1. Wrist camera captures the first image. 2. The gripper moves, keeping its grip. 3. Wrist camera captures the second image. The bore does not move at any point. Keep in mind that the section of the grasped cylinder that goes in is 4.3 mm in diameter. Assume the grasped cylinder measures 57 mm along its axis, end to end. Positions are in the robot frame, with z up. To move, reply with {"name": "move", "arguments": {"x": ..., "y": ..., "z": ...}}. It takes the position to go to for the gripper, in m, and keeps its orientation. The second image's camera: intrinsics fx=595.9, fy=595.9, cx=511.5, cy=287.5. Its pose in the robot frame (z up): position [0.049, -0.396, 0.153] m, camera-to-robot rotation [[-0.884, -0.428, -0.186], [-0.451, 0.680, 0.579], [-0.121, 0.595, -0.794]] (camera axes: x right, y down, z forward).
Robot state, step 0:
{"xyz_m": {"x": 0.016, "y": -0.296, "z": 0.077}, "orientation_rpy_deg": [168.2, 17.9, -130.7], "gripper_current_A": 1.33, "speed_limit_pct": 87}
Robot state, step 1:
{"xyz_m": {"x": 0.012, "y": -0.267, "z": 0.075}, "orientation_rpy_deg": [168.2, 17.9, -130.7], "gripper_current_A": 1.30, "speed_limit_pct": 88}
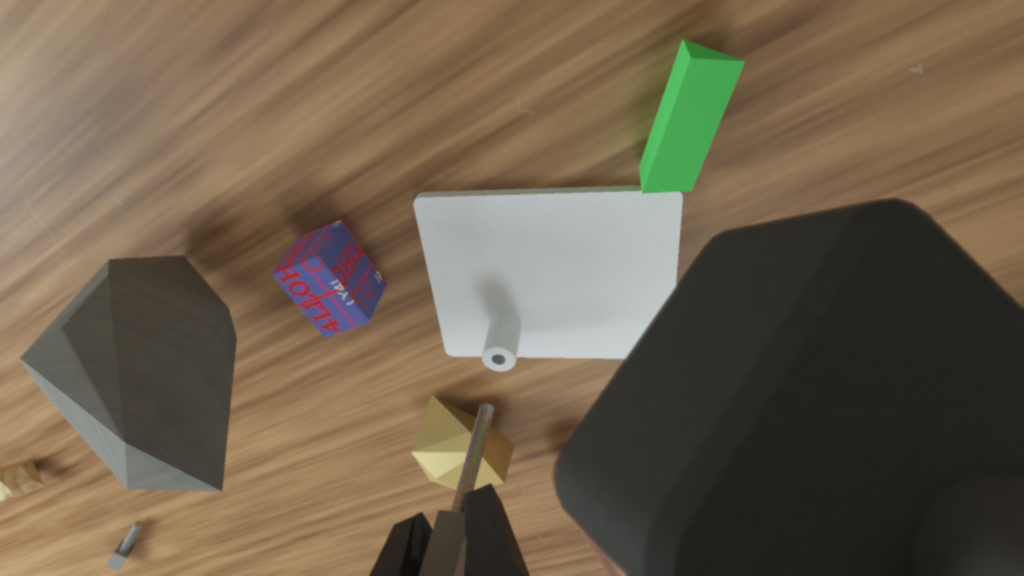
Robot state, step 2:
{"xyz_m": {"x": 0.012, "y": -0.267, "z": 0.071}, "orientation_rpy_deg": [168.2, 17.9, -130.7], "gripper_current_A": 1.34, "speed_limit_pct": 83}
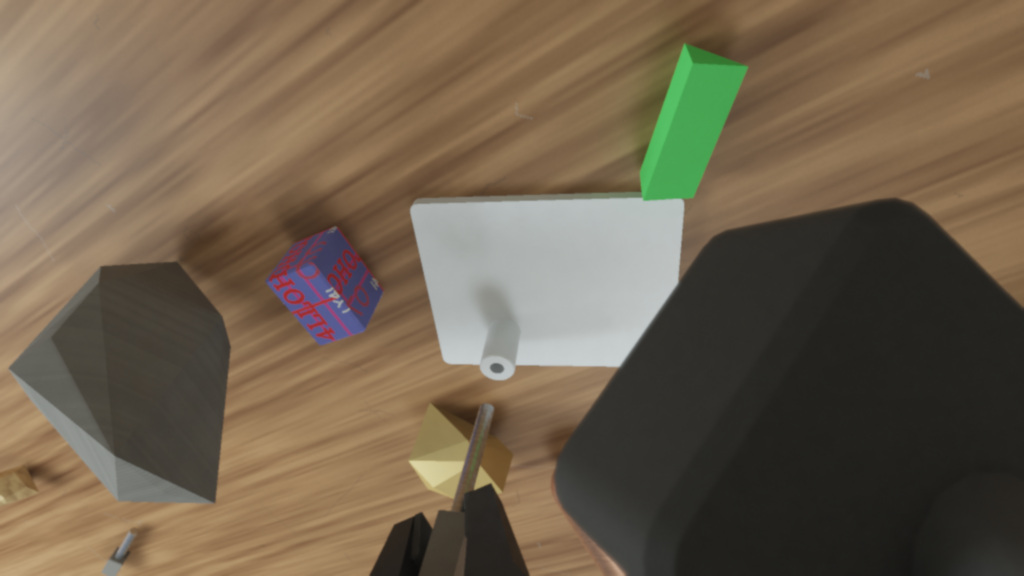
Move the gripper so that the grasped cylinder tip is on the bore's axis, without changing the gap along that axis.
{"name": "move", "arguments": {"x": 0.011, "y": -0.266, "z": 0.071}}

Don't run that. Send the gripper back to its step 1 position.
{"name": "move", "arguments": {"x": 0.012, "y": -0.267, "z": 0.075}}

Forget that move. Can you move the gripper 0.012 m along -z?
{"name": "move", "arguments": {"x": 0.012, "y": -0.267, "z": 0.059}}
